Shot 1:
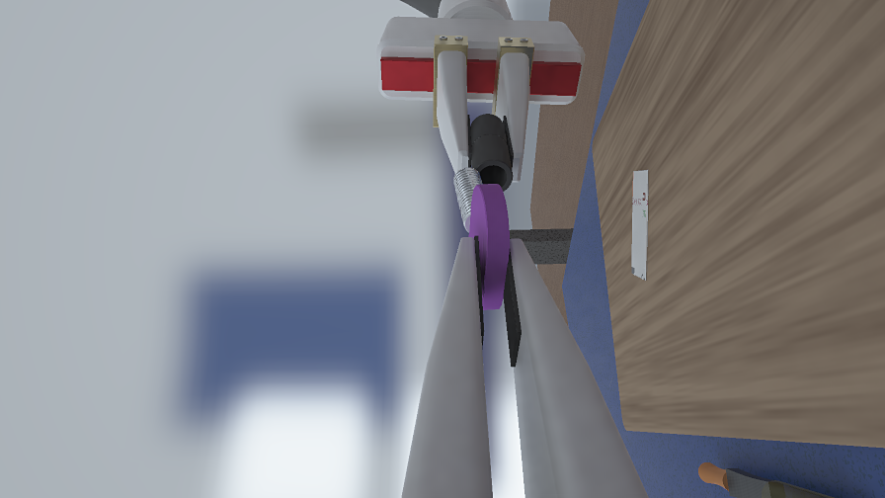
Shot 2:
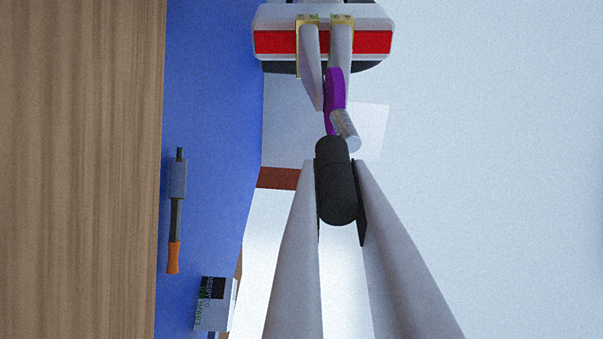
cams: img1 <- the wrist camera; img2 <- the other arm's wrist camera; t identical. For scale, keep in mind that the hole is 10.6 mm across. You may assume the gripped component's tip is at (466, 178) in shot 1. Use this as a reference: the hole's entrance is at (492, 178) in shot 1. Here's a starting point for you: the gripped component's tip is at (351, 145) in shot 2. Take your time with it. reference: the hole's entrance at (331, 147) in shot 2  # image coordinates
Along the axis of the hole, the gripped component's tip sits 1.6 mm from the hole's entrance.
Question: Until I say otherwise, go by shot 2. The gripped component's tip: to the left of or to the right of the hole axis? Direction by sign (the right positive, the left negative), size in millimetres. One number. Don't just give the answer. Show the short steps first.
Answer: Tip at (351, 145), hole at (331, 147)
Gap along the axis ≈ 1.6 mm
Pushed straight in, it lands at (352, 147)
Its miss has a component of 20.7 px to the right
Scale that way ≈ 2.21 px/mm
Offset = 20.7 / 2.21 = 9.4 mm
So: 9.4
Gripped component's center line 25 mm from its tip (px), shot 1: (477, 217)
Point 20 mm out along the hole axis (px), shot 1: (496, 208)
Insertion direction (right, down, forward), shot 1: [0.02, -0.62, 0.79]
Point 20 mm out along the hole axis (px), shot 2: (328, 125)
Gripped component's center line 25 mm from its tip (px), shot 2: (340, 118)
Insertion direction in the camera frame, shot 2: [0.00, 0.62, -0.79]
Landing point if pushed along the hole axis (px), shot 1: (466, 176)
